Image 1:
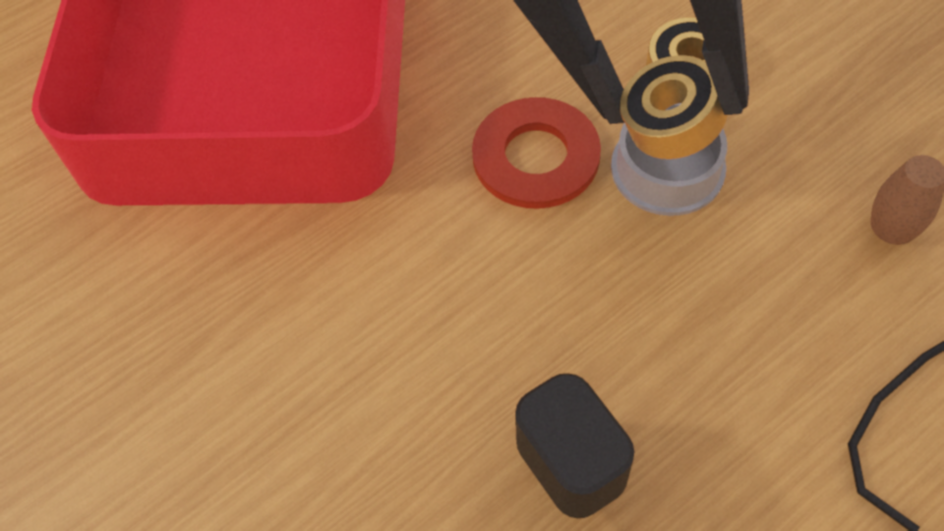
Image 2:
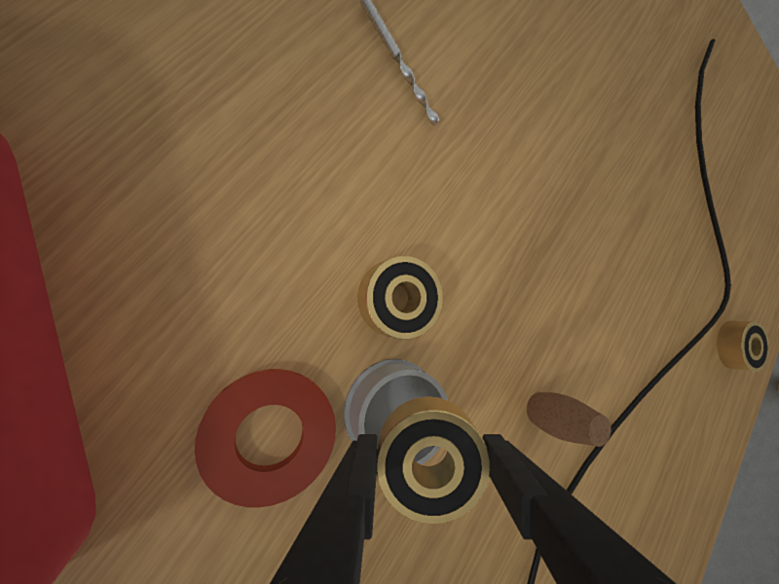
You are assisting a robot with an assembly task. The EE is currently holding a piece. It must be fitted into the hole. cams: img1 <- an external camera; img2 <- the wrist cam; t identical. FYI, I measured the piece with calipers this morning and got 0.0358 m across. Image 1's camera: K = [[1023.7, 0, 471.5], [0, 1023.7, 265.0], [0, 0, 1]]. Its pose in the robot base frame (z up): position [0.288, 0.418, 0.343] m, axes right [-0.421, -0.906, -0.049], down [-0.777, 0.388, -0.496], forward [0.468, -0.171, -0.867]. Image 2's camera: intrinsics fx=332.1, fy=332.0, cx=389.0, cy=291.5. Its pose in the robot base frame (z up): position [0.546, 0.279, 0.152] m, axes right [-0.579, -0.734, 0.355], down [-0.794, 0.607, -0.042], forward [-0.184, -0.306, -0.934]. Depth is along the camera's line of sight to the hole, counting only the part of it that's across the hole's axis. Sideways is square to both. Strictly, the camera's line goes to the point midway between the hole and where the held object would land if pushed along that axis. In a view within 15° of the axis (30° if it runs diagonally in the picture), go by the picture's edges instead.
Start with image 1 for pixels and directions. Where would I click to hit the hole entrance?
(673, 142)
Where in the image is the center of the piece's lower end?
(678, 118)
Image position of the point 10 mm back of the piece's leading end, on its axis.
(671, 101)
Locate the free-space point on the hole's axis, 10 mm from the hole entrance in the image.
(676, 126)
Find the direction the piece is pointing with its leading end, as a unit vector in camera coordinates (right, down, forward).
[0.40, 0.49, 0.78]
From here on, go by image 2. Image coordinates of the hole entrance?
(406, 419)
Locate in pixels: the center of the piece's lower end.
(428, 447)
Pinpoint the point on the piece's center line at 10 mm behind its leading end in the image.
(431, 461)
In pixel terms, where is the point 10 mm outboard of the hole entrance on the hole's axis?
(417, 428)
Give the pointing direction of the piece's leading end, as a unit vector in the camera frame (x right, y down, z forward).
[0.00, 0.00, 1.00]
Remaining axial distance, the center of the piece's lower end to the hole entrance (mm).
19 mm
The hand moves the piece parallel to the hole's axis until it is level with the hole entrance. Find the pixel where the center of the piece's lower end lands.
(406, 428)
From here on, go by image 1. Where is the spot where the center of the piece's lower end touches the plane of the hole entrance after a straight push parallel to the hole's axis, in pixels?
(671, 149)
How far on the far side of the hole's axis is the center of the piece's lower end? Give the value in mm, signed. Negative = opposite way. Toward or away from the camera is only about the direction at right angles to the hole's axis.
-4
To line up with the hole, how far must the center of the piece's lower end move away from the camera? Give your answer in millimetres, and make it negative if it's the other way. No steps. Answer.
4
